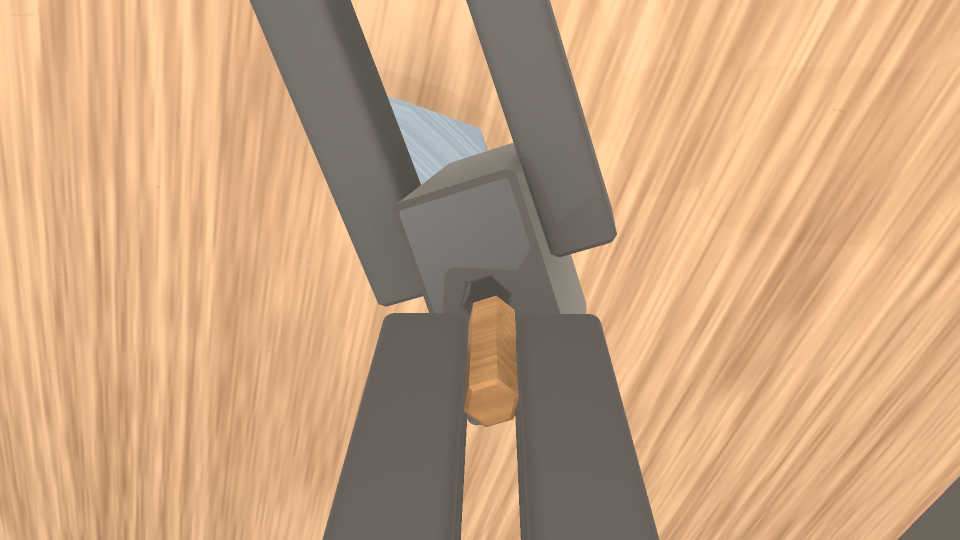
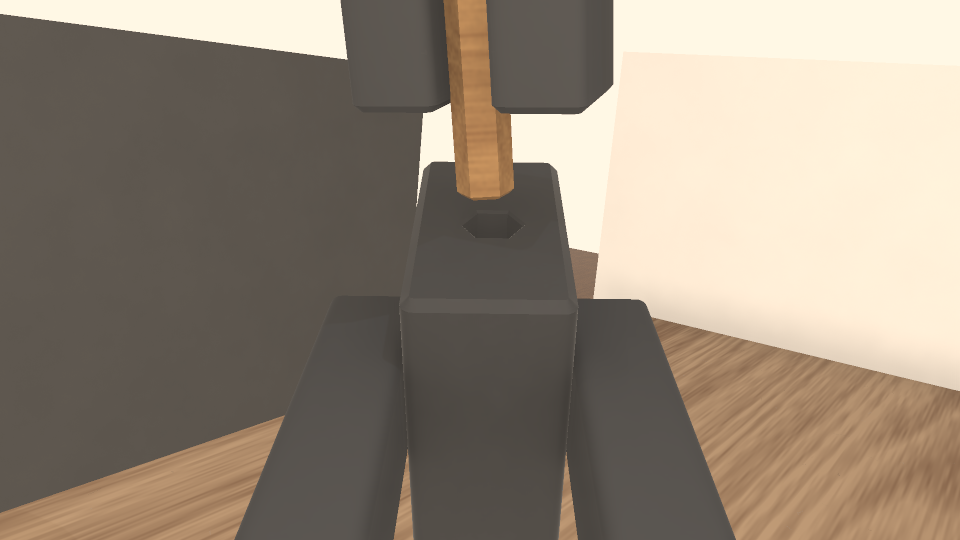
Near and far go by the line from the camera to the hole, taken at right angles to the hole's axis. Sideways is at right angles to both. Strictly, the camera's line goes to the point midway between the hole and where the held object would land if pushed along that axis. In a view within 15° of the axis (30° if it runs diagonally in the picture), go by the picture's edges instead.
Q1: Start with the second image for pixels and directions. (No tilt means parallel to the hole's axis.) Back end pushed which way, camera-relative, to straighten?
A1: Toward the camera.

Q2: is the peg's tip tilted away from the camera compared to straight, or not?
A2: no

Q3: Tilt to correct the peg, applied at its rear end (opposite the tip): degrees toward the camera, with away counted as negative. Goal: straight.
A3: 10°

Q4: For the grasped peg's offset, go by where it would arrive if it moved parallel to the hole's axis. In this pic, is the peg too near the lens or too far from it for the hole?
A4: Too far

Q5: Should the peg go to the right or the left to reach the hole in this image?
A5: The right

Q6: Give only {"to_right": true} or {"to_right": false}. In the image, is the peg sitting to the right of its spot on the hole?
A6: {"to_right": false}

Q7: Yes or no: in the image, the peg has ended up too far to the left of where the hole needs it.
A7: Yes

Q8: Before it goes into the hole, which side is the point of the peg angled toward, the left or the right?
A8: It's angled toward the right.
